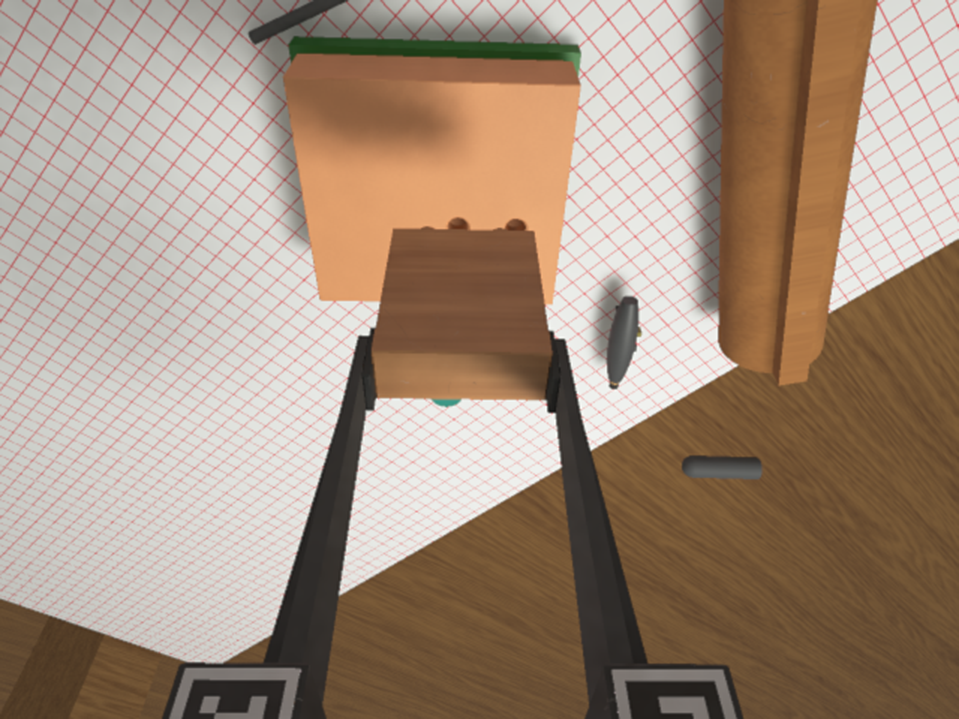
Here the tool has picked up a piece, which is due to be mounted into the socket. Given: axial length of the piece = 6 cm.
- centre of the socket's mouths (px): (486, 228)
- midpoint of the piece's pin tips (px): (463, 236)
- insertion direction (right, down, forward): [-0.01, -0.66, 0.75]
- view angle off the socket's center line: 30°
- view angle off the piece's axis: 30°
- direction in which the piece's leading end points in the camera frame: [-0.01, -0.66, 0.75]
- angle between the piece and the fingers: 1°
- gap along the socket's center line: 40.8 mm
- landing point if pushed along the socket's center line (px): (464, 173)
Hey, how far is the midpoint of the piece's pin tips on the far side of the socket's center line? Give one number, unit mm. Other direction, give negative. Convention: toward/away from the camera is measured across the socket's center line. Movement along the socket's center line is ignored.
-21.1
